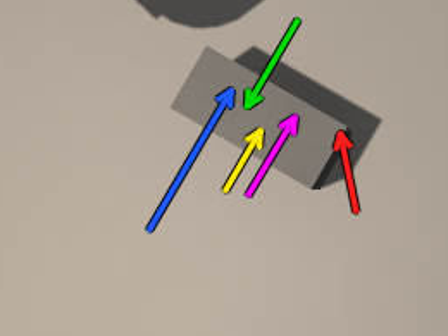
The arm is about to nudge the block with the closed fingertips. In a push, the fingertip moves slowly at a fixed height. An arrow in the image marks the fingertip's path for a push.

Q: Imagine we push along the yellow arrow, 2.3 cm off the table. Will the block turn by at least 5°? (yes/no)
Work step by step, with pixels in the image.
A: The push goes from (225, 190) to (260, 131).
In the image, it goes mostly up.
The center of mass is at (267, 121).
The push's line passes through the center of mass.
Pushing up, through the center of mass, slides it with almost no turn.
Answer: no
